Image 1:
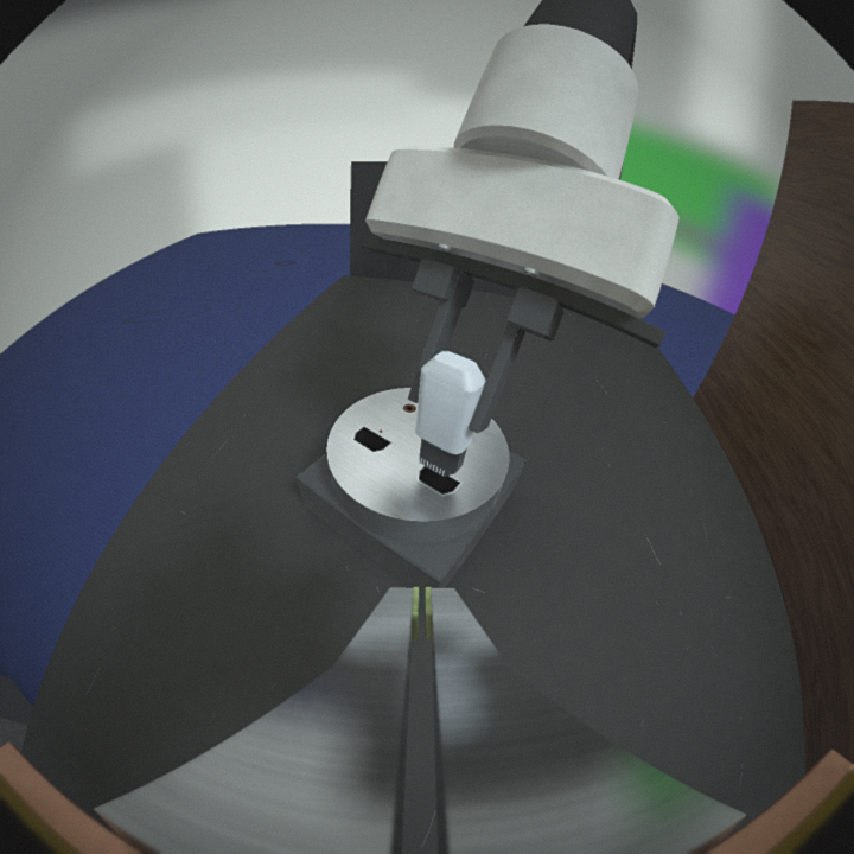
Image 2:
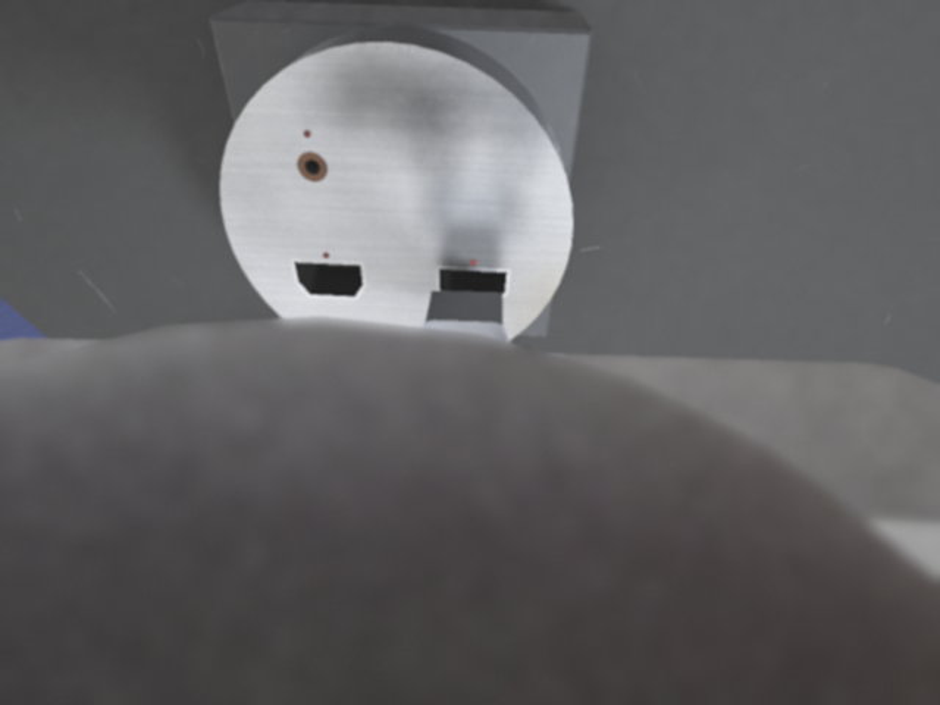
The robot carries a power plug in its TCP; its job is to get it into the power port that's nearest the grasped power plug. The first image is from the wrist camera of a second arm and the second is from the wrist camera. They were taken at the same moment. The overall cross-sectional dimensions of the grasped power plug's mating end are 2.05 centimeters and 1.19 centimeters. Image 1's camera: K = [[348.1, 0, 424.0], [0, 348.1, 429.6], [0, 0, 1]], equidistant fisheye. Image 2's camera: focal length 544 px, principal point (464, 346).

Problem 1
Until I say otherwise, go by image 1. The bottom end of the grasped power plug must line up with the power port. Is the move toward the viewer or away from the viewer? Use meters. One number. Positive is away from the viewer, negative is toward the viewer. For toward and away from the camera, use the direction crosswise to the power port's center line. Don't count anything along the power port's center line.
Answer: -0.0007

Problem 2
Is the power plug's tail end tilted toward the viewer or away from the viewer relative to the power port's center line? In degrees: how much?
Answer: away, 2°

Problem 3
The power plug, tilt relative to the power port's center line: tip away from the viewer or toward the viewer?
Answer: toward
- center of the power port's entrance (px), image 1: (437, 480)
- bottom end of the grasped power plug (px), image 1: (438, 462)
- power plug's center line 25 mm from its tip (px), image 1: (445, 422)
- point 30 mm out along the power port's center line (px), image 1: (444, 437)
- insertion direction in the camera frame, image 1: [-0.08, 0.73, 0.68]
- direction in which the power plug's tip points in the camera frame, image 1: [-0.09, 0.75, 0.65]
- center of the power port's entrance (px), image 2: (472, 287)
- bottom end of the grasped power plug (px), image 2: (467, 308)
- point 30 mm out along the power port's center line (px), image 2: (467, 348)
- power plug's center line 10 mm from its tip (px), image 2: (465, 328)
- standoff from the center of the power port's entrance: 0.0121 m
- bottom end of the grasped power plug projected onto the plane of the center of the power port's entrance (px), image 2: (469, 286)
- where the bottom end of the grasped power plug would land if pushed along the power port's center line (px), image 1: (435, 478)

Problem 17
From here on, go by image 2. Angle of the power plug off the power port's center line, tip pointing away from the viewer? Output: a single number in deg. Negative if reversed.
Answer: 2

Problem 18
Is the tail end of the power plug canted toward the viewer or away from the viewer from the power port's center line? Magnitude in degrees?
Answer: toward, 2°
